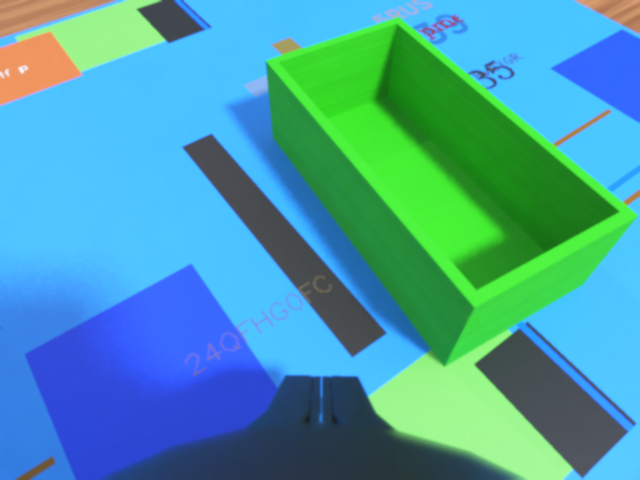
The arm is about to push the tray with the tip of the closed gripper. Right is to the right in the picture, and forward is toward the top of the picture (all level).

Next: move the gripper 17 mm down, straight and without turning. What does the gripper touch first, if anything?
Nothing

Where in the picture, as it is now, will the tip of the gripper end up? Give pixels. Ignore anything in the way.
(320, 436)

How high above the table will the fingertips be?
15 mm
